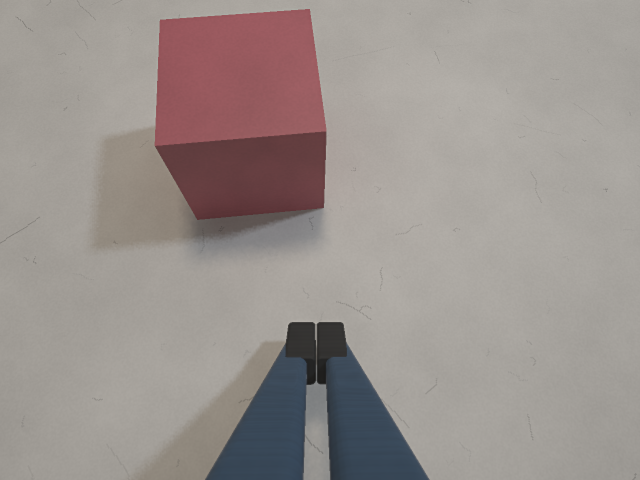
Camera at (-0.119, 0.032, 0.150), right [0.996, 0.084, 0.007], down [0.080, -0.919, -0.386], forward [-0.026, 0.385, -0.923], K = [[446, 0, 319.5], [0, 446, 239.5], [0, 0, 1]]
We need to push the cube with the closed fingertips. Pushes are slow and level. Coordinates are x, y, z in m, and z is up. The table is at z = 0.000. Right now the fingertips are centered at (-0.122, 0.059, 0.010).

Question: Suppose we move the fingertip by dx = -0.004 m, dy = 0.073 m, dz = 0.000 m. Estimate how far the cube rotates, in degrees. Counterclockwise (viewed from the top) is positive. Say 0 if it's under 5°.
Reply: 36

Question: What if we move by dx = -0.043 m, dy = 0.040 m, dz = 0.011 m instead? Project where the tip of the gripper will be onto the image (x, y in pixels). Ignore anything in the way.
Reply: (195, 194)

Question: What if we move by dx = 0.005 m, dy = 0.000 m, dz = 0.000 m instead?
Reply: (330, 335)

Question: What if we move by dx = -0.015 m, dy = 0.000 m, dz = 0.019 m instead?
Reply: (261, 315)

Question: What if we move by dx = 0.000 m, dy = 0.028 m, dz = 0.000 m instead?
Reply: (323, 249)
